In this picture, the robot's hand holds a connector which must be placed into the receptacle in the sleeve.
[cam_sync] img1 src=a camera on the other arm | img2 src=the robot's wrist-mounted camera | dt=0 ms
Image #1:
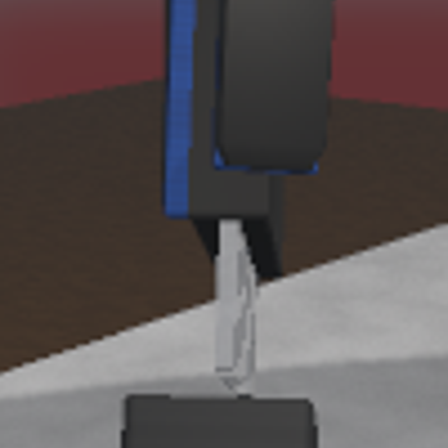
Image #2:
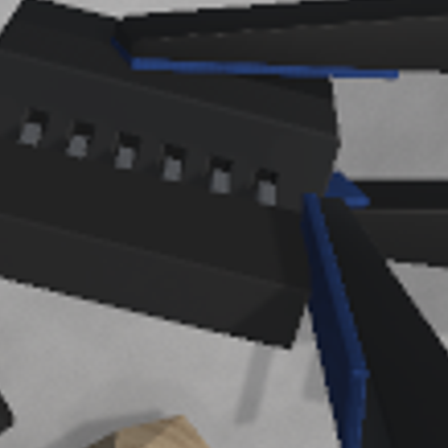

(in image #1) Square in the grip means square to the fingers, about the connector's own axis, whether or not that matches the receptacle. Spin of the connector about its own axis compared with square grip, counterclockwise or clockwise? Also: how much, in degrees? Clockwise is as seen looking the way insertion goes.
clockwise, 13 deg
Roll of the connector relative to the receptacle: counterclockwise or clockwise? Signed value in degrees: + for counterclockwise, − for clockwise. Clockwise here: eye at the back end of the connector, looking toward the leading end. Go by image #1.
0
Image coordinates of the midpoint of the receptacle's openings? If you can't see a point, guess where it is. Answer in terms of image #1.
(234, 415)
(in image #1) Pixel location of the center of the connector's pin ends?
(236, 384)
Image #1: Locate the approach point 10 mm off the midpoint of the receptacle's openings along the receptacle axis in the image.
(238, 297)
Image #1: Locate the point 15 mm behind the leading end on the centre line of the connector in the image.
(241, 209)
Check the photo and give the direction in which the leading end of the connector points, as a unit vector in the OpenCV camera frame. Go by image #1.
[-0.03, 1.00, -0.07]
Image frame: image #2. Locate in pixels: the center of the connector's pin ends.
(149, 160)
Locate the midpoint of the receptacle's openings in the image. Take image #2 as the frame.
(149, 151)
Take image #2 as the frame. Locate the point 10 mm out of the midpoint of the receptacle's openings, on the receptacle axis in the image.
(141, 186)
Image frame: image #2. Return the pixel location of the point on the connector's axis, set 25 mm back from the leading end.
(129, 259)
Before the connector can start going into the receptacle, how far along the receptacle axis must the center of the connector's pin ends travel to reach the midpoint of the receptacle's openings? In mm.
2.6 mm
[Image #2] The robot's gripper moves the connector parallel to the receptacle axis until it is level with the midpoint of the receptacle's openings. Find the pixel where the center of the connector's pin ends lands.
(151, 151)
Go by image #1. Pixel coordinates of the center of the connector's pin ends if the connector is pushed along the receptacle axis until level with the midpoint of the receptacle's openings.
(235, 415)
